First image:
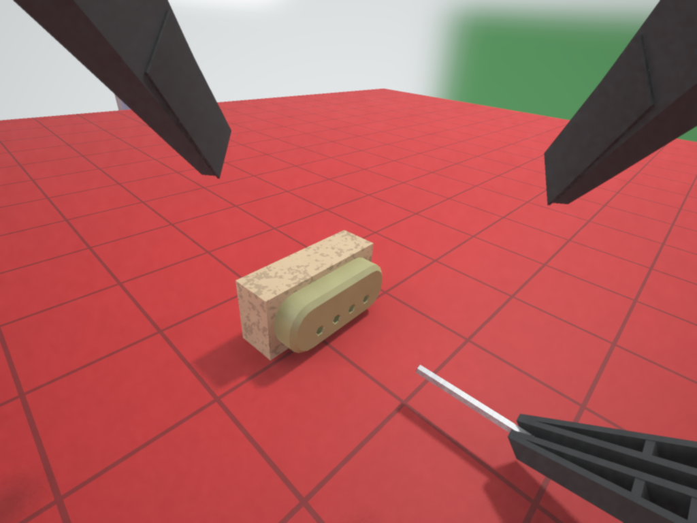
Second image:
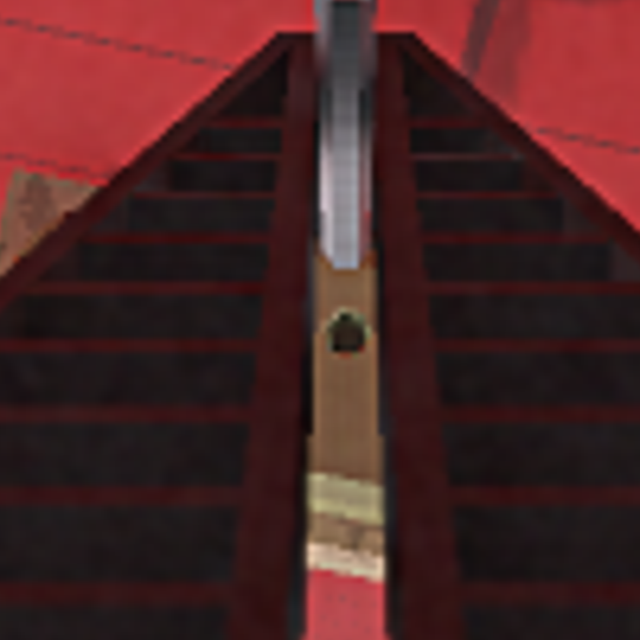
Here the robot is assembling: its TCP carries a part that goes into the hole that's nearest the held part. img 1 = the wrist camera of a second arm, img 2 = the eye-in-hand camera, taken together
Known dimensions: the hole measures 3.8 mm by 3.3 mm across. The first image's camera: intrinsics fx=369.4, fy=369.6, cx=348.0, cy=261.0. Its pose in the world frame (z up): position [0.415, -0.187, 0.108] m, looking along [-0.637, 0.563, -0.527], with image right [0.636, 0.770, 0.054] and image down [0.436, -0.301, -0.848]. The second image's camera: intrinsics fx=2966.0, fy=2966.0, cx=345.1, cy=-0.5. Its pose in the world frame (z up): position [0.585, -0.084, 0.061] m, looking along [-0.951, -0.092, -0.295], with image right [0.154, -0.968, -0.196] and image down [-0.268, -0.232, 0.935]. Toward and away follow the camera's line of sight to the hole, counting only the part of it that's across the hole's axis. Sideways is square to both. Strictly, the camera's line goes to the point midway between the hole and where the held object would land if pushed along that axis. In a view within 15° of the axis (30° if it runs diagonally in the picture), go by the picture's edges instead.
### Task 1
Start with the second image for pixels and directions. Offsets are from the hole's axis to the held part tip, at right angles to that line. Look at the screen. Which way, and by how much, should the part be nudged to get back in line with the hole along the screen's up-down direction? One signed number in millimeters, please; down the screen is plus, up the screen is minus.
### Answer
-1 mm
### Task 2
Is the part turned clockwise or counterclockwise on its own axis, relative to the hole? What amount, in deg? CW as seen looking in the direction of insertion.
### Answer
Can't tell exactly from this view: probably between 5.0° clockwise and 34.0° counterclockwise. I'd look again from closer, or from another side.
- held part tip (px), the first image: (418, 368)
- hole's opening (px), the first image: (336, 319)
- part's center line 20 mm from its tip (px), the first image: (472, 403)
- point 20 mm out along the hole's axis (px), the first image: (376, 344)
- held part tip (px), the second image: (345, 248)
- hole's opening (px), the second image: (348, 332)
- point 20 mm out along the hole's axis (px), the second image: (348, 284)
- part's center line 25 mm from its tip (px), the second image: (345, 166)
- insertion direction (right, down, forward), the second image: [0.00, 0.30, 0.95]
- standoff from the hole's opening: 3.8 cm
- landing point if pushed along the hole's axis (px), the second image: (345, 343)
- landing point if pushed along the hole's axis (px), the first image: (336, 317)
